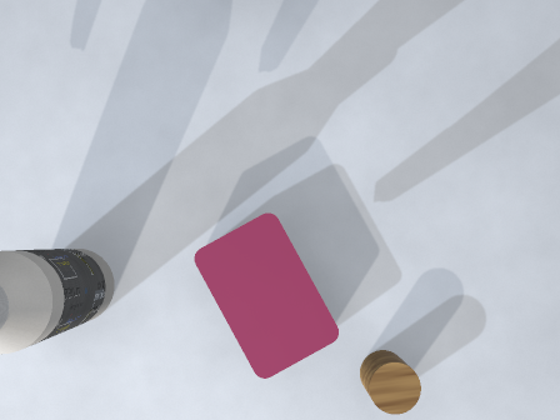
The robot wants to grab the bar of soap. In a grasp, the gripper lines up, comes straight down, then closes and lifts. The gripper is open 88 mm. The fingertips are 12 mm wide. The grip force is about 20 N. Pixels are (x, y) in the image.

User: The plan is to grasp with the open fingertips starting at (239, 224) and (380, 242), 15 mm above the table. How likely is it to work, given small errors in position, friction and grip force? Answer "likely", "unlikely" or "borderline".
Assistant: unlikely
